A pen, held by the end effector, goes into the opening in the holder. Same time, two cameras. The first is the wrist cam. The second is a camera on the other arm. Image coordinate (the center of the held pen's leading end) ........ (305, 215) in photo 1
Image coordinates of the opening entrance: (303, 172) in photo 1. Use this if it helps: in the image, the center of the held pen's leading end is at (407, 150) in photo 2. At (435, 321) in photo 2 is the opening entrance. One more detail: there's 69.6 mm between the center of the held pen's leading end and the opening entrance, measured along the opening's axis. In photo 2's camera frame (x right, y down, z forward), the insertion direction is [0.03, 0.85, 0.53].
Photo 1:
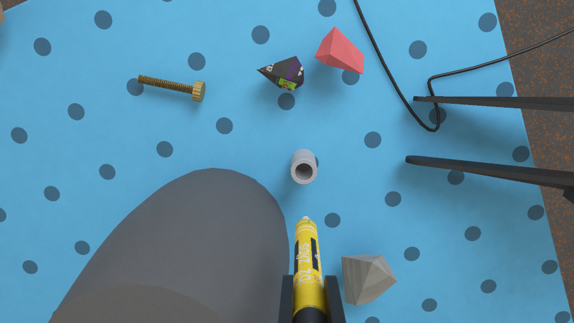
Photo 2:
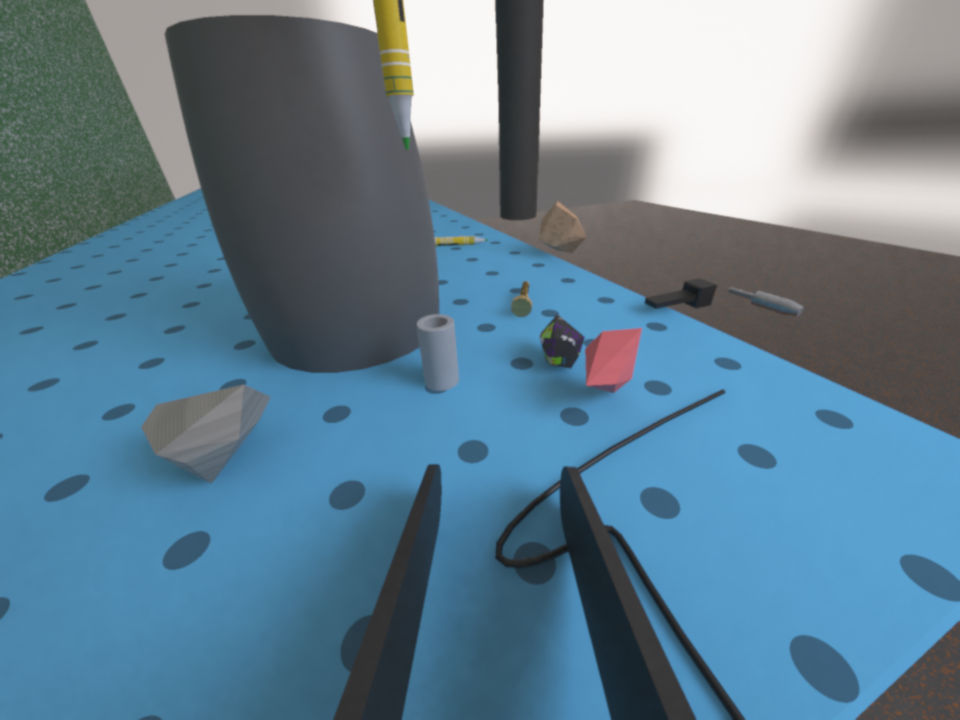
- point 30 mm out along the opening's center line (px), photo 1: (304, 185)
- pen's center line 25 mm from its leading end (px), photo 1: (306, 237)
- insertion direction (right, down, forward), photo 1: [0.02, -0.24, 0.97]
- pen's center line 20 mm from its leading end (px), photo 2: (398, 81)
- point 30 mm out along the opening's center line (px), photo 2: (427, 258)
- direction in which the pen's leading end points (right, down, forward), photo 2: [0.03, 0.85, 0.53]
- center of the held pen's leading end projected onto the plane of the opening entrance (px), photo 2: (429, 322)
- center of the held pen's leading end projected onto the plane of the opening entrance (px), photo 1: (303, 176)
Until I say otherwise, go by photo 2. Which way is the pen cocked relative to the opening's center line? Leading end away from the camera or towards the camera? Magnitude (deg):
0°
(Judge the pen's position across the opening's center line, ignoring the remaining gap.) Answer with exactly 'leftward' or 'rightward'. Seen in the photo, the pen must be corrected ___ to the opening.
rightward
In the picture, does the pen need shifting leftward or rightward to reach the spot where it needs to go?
It needs shifting rightward.
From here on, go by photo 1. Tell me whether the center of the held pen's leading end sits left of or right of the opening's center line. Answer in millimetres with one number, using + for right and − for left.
-0.2
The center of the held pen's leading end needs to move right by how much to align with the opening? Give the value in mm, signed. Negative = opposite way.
+0.2
